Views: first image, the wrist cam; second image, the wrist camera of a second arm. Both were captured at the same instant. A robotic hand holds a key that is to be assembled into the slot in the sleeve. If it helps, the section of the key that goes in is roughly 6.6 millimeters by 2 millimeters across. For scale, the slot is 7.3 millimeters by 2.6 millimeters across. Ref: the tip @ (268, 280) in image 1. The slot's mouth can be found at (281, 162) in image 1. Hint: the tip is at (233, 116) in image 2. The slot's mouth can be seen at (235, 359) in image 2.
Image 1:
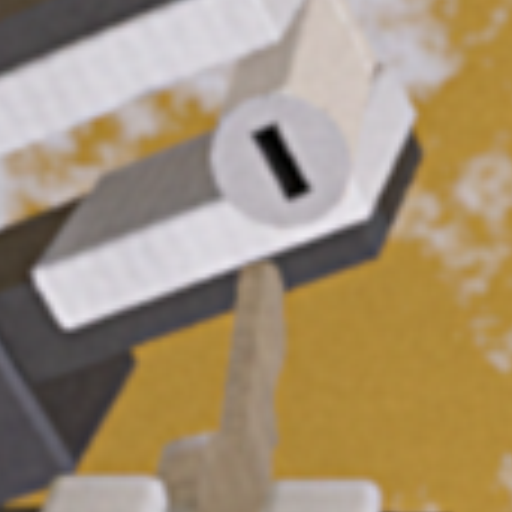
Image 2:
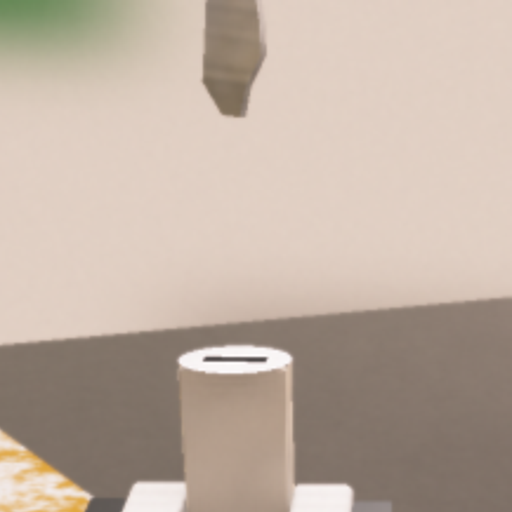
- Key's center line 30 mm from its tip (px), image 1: (244, 485)
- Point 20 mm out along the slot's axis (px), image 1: (257, 248)
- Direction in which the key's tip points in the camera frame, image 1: [-0.02, -0.62, 0.78]
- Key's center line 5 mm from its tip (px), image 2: (236, 65)
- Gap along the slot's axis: 0.0260 m
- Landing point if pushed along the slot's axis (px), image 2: (244, 357)
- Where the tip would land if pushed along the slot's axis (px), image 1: (298, 165)
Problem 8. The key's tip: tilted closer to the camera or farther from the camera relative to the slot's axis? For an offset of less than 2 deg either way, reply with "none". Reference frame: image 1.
Closer
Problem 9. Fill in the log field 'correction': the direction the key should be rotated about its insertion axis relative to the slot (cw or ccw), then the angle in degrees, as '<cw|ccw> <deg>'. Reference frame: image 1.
ccw 12
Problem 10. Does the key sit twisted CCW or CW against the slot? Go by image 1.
It sits twisted 12° CW.
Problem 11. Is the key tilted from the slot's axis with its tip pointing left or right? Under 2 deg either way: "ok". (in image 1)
Left
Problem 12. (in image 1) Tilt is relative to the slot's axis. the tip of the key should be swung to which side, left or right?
right
